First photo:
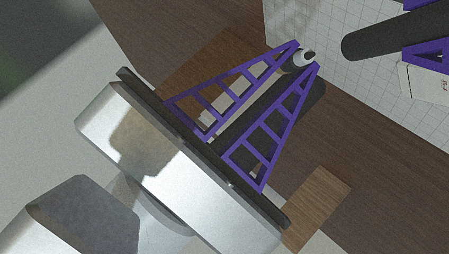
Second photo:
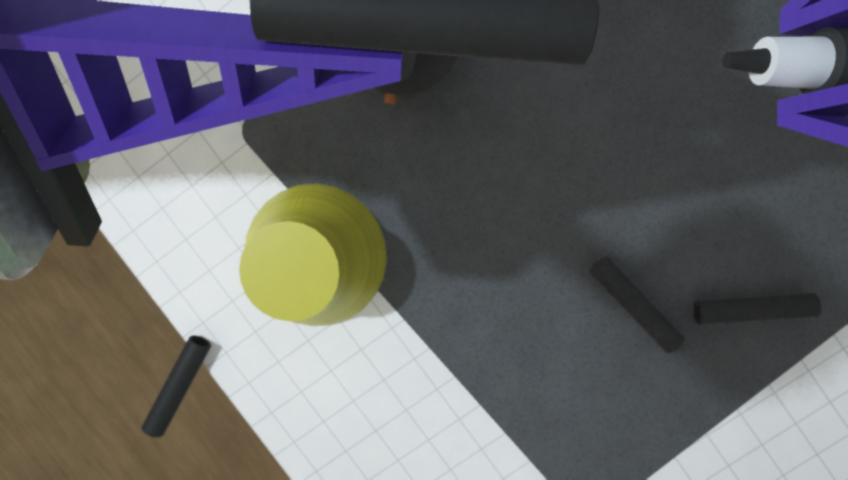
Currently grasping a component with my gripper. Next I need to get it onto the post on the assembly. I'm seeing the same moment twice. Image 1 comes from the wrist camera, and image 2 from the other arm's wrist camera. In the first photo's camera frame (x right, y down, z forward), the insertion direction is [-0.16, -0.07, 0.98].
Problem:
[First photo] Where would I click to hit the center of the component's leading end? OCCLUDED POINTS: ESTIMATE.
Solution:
(352,47)
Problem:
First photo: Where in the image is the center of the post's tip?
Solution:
(313,54)
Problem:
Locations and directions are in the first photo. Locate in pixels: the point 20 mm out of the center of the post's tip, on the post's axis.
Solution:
(333,46)
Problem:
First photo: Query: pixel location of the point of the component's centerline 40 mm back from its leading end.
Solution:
(437,23)
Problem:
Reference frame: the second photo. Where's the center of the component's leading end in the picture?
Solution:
(587,28)
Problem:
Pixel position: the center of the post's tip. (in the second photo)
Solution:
(726,59)
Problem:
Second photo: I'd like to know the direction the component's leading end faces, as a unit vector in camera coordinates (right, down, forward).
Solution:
[1.00, 0.07, 0.03]
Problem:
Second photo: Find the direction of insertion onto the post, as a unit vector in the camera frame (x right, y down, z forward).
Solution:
[0.99, 0.00, 0.10]
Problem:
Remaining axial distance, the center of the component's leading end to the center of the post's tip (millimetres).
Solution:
21.7 mm
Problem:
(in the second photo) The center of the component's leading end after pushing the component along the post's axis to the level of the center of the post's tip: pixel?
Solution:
(709,33)
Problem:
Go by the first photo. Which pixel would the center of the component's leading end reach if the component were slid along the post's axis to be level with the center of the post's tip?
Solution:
(328,54)
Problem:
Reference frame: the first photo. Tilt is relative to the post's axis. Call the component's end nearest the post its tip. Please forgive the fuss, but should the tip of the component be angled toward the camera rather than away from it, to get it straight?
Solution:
No
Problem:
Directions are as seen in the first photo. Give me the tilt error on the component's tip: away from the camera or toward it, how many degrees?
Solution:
Toward the camera, 6°
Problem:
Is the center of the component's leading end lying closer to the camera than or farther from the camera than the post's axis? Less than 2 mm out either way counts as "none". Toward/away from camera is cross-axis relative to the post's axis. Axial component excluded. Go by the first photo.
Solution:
farther
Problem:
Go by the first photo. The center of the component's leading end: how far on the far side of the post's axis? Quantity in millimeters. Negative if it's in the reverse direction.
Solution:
+7.3
